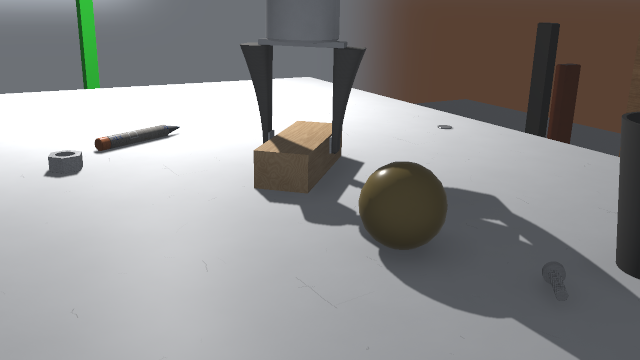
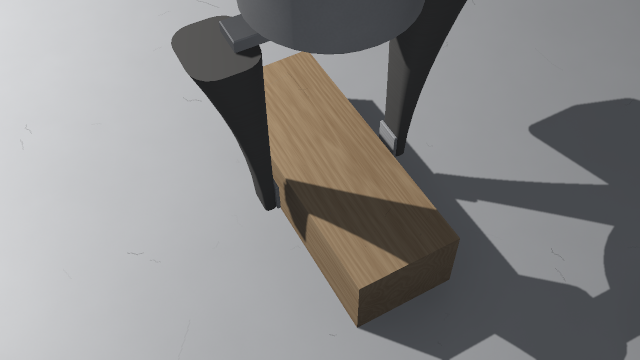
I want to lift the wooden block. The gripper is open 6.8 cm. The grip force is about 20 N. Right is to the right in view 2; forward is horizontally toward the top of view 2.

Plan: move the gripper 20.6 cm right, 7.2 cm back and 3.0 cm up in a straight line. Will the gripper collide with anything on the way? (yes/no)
yes
